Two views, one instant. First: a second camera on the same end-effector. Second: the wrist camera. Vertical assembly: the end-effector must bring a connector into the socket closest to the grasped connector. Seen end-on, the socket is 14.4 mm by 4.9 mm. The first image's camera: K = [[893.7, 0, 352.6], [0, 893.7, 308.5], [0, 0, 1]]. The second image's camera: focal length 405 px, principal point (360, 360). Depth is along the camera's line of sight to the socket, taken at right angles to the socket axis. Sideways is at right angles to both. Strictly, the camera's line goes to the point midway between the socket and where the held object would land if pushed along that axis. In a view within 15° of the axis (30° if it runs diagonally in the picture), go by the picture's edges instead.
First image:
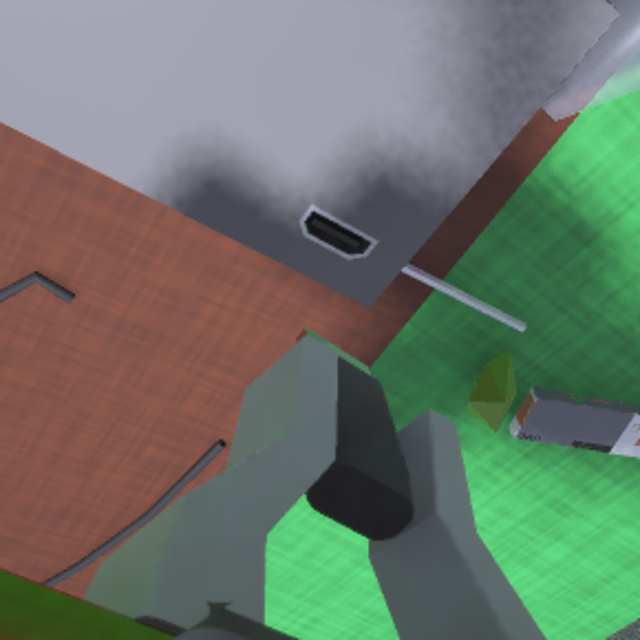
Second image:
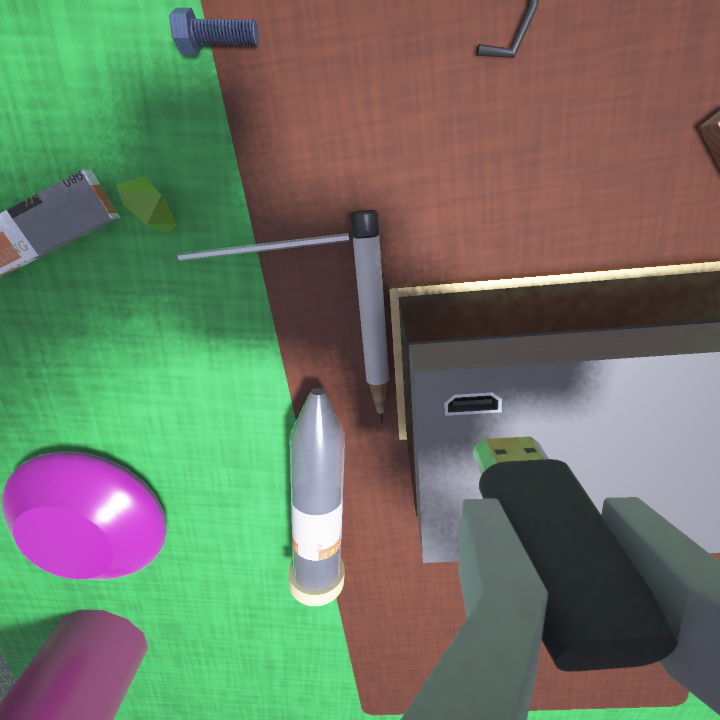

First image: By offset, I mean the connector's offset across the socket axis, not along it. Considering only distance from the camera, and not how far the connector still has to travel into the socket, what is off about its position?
It is too far from the camera
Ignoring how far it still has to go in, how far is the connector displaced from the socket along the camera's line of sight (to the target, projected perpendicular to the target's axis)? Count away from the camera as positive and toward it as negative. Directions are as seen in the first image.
+4.9 mm
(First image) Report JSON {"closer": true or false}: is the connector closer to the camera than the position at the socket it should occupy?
{"closer": false}
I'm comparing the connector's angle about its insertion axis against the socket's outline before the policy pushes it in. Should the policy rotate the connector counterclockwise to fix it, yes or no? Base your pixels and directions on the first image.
Yes.
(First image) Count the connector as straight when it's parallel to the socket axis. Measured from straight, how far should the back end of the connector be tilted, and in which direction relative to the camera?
9°, away from the camera
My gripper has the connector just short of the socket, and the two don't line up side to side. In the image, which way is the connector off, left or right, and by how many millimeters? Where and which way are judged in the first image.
Left, 5.1 mm
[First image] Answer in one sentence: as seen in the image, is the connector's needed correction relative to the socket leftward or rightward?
Its needed correction is rightward.
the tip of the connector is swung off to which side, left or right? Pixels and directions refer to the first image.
left
